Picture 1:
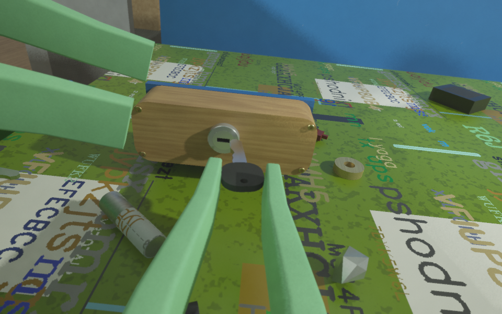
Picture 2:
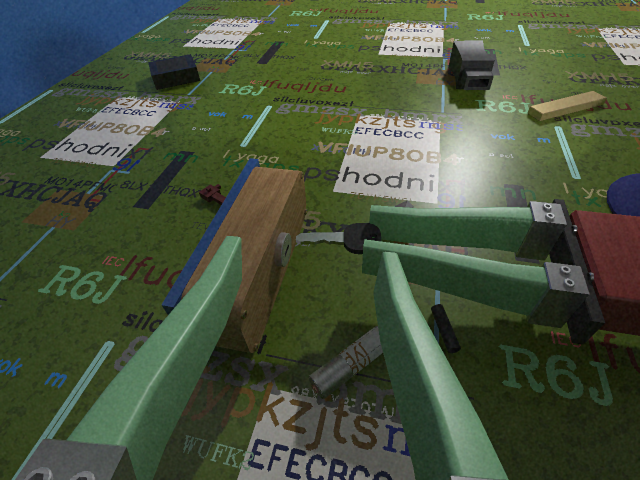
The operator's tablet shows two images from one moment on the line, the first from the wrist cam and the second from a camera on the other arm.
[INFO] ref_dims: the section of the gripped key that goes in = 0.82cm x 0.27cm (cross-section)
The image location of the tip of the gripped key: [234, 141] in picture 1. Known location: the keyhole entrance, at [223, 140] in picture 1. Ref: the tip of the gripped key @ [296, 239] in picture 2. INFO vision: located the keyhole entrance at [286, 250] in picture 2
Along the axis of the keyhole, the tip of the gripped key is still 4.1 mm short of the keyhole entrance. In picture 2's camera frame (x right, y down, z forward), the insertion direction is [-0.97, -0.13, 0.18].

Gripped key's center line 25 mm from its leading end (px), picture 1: [238, 161]
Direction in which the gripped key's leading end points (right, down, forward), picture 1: [-0.15, -0.51, 0.85]
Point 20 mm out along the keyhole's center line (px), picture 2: [318, 254]
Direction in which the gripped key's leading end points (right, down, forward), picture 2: [-1.00, 0.02, 0.08]
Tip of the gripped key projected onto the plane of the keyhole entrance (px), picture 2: [289, 238]
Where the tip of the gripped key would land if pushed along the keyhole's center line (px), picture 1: [235, 138]

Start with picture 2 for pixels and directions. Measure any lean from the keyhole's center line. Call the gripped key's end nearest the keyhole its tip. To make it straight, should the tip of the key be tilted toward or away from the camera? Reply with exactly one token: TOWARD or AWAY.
AWAY

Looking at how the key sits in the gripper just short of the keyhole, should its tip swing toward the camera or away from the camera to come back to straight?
Its tip should swing 5.8° away from the camera.

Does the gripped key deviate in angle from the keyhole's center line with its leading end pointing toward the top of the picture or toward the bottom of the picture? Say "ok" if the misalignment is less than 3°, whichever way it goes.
Down

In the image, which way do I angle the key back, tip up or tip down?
Tip up

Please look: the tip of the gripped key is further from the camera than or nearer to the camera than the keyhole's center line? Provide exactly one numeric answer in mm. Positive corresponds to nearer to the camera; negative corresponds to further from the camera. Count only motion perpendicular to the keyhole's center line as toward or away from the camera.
-3.0

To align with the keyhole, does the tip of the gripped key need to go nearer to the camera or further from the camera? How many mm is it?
3.0 mm nearer

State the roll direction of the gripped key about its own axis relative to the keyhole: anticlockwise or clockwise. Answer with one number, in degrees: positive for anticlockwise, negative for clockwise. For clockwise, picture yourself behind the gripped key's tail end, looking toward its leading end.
0.0

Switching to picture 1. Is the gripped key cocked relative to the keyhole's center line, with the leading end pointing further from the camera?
Yes
